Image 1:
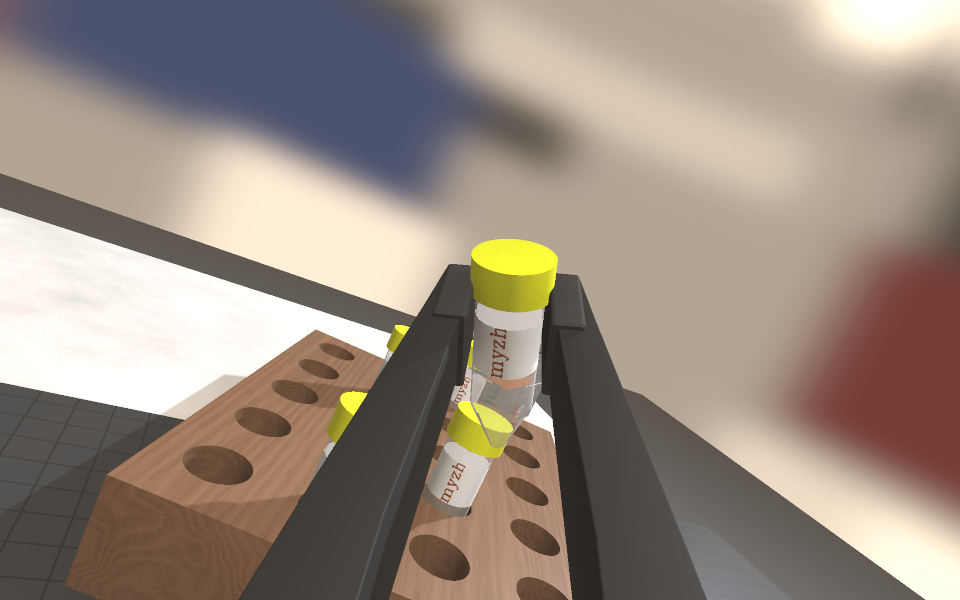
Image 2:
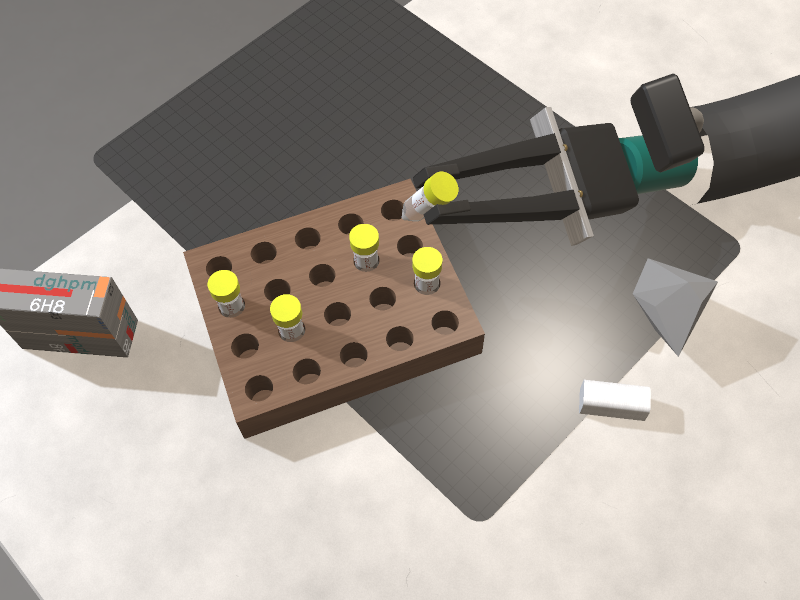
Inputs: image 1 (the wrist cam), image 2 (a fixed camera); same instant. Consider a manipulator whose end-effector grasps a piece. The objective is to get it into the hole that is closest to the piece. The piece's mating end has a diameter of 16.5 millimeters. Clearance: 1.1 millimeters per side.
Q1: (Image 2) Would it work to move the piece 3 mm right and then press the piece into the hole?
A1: No. Swing the piece's top 27 deg left and 13 deg farther from the camera, pivoting on its leading end. Then make that move, and guide it straight in.
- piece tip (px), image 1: (497, 443)
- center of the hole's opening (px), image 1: (439, 556)
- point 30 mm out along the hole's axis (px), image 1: (484, 463)
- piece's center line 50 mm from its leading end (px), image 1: (512, 282)
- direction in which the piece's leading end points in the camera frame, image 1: [-0.06, 0.87, 0.48]
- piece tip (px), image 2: (404, 217)
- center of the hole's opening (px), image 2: (409, 245)
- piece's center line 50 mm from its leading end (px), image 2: (439, 190)
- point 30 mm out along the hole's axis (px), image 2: (409, 222)
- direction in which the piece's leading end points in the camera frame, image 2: [-0.43, 0.26, 0.86]
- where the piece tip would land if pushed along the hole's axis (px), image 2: (405, 245)
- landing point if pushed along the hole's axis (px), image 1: (445, 552)

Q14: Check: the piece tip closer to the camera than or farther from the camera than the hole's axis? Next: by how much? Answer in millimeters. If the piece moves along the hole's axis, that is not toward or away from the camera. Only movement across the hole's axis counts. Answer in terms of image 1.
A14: farther, 3 mm

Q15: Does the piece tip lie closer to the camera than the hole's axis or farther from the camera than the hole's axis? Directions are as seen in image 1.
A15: farther

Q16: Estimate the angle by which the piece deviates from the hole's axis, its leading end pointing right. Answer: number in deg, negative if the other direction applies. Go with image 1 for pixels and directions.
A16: 15

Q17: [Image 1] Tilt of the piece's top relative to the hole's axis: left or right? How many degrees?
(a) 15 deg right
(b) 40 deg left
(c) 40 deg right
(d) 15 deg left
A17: d
